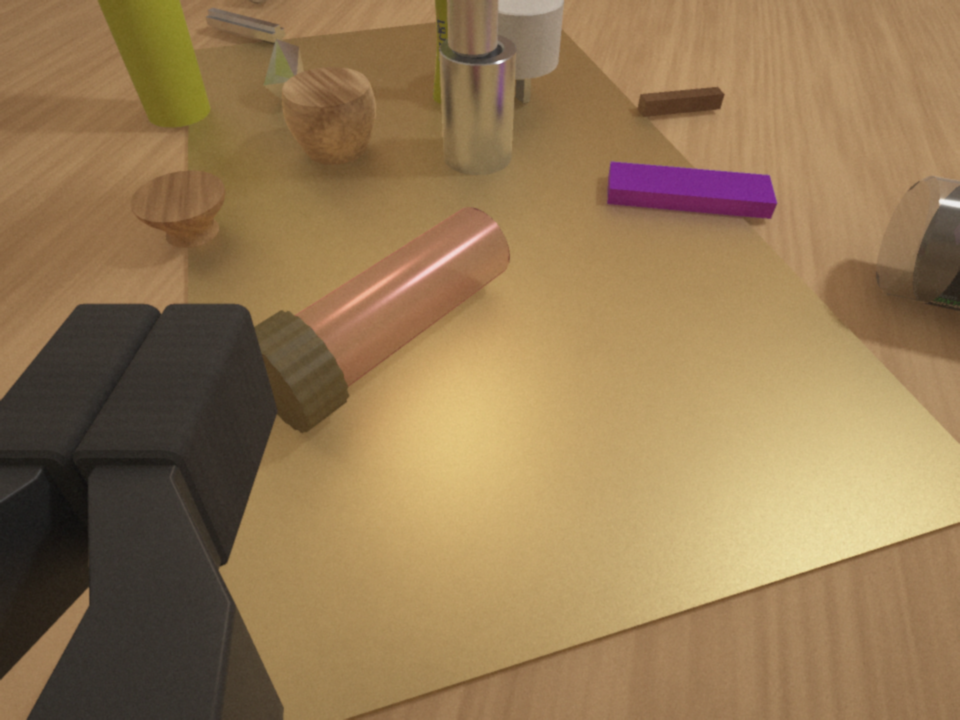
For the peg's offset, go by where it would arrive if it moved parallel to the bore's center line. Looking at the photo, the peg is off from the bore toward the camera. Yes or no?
Yes
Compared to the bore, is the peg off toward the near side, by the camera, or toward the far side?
Toward the near side, 5.1 mm.
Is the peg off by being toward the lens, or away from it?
Toward the lens, 5.1 mm.
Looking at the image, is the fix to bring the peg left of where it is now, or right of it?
The fix is to bring it right.
